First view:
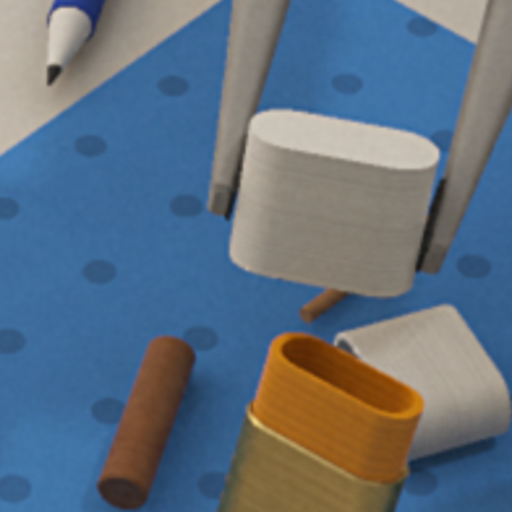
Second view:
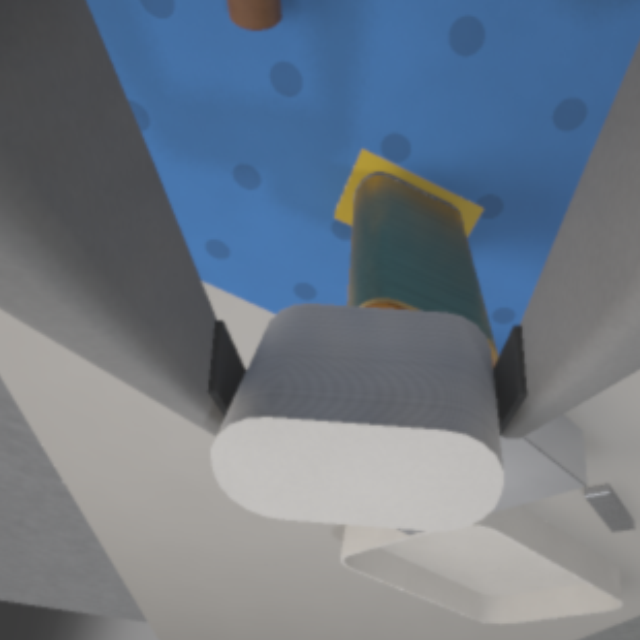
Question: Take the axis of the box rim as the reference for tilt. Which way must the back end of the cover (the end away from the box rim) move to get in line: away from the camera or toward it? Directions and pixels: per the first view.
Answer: Toward it
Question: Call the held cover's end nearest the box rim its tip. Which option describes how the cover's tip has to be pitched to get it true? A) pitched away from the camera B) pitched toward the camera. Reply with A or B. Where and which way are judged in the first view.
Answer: A
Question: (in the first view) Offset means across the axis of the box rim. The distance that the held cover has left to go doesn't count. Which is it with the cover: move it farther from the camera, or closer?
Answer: Move it closer to the camera, 18 mm.
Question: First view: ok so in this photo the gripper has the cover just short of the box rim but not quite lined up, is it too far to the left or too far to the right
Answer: too far to the left
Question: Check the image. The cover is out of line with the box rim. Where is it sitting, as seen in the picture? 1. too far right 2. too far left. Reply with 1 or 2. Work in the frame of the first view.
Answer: 2
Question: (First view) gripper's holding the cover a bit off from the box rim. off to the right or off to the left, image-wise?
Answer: to the left
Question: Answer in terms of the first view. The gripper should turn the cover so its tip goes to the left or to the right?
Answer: So the tip goes to the left.
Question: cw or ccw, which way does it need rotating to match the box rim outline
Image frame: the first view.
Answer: cw
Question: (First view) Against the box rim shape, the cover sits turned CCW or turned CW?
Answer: CCW
